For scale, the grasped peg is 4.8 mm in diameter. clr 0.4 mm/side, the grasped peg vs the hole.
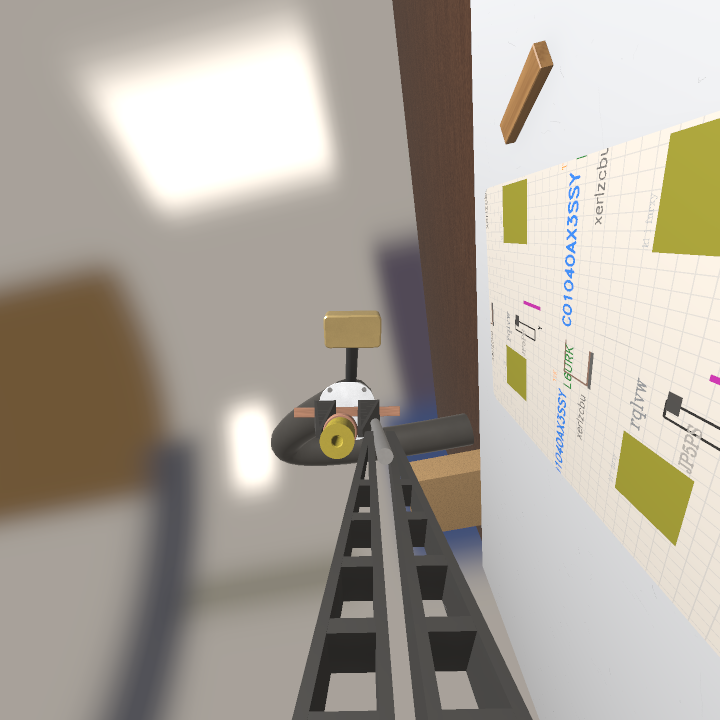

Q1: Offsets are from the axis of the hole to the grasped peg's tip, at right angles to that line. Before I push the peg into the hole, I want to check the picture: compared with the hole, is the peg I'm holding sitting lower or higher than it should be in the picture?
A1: higher

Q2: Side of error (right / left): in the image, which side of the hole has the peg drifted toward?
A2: Right
